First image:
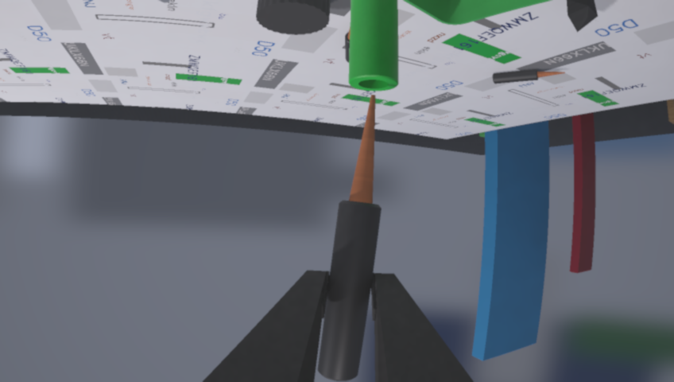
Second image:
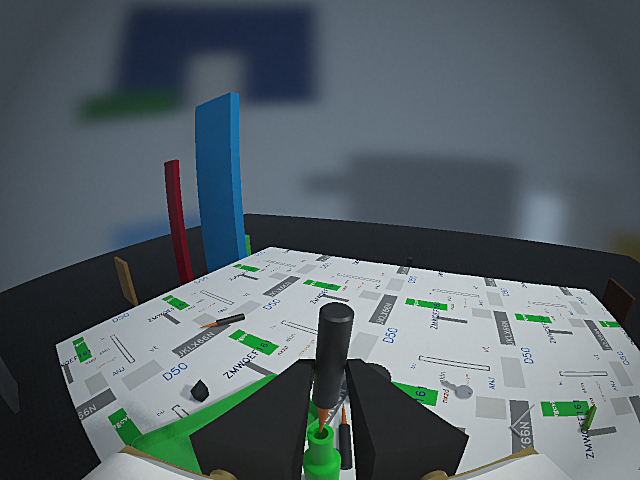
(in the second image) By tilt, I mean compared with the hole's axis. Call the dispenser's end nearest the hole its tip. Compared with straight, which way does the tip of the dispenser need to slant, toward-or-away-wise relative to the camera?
Toward the camera
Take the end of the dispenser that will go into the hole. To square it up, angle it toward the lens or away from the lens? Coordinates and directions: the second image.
Toward the lens
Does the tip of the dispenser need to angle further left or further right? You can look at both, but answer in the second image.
Further right
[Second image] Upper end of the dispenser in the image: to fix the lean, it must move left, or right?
left
